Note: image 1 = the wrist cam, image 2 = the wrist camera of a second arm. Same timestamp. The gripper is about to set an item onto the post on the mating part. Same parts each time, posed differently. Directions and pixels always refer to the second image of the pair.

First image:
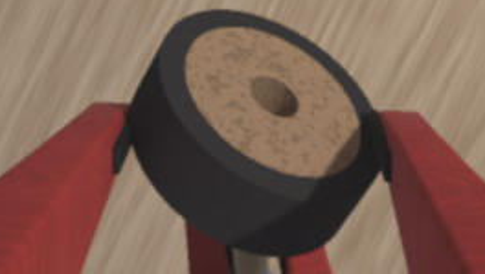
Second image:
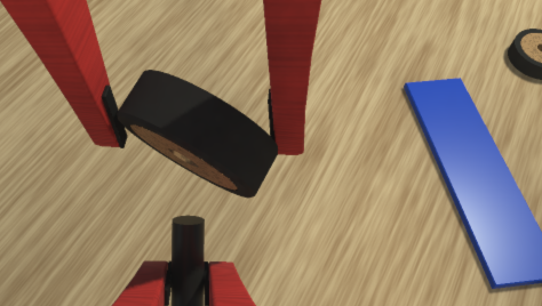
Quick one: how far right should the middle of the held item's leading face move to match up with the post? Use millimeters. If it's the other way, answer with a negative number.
1
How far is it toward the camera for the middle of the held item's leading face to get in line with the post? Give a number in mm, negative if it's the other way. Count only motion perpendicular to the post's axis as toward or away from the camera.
0
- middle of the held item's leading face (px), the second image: (183, 158)

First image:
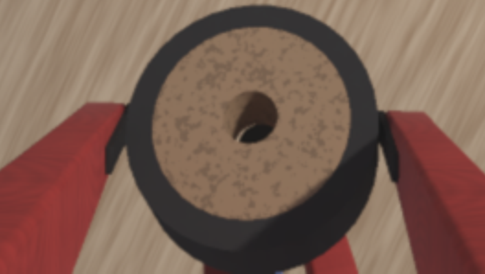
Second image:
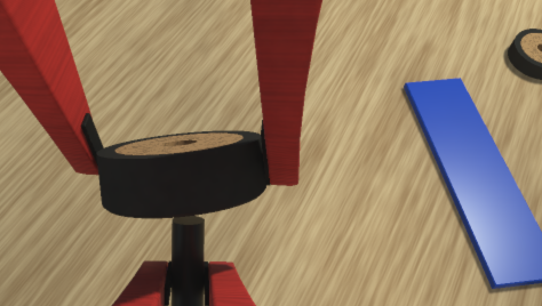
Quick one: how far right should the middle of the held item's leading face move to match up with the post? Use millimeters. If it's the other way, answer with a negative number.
1
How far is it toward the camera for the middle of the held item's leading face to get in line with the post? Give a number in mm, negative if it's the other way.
-3
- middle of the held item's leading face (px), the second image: (184, 195)

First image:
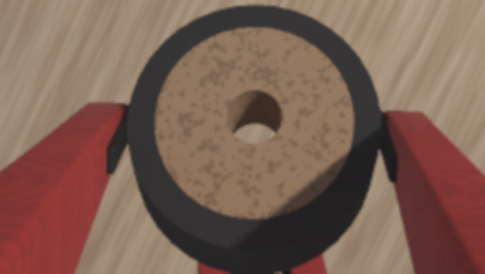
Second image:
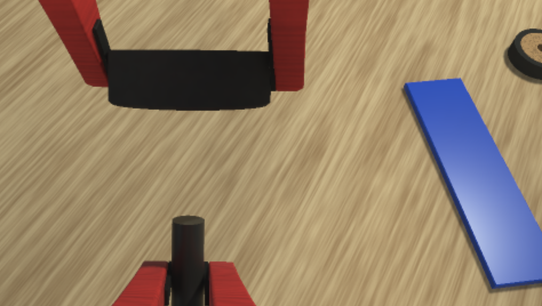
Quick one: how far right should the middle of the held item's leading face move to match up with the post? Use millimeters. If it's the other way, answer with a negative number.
0
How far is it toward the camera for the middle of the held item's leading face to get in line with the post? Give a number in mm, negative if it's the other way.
0
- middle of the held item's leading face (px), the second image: (189, 103)

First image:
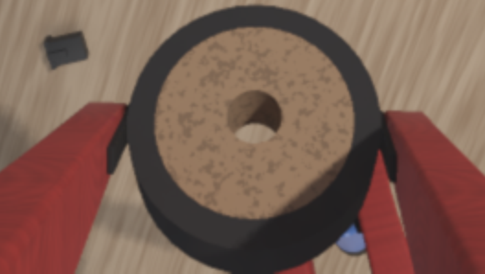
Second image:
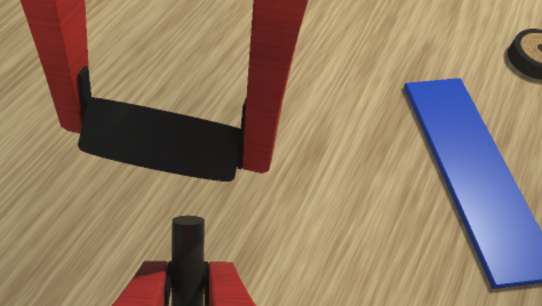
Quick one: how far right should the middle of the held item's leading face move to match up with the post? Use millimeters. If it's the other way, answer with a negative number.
8
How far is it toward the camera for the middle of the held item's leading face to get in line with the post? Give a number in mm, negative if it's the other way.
1
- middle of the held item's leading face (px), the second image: (156, 164)

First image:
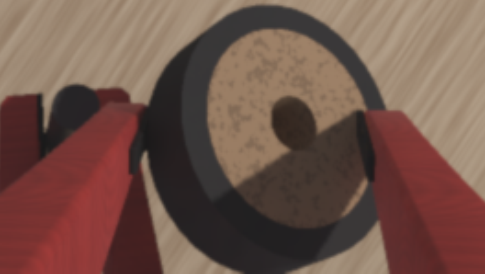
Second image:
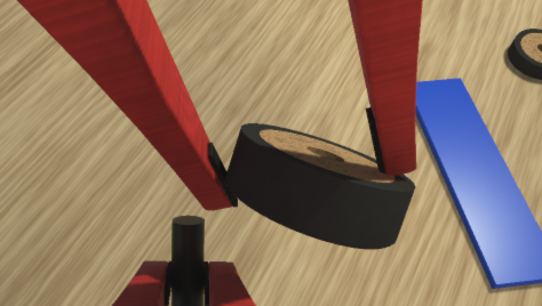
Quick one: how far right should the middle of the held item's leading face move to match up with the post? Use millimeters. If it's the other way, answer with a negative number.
-28
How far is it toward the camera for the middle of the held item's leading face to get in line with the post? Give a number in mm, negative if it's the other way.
-10
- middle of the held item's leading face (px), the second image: (307, 207)

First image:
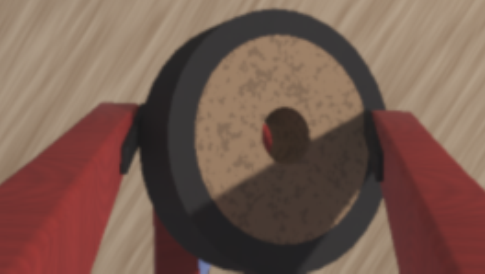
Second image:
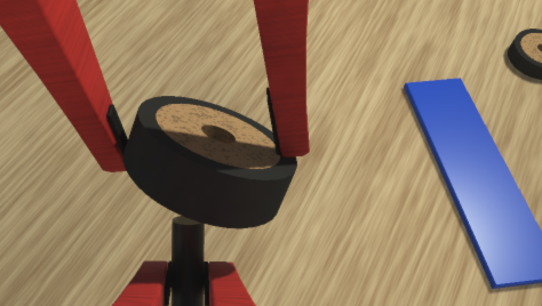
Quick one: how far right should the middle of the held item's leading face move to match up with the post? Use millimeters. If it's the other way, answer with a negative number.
-3
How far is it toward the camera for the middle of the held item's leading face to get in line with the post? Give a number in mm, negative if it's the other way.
-2
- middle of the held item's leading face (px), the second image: (200, 180)
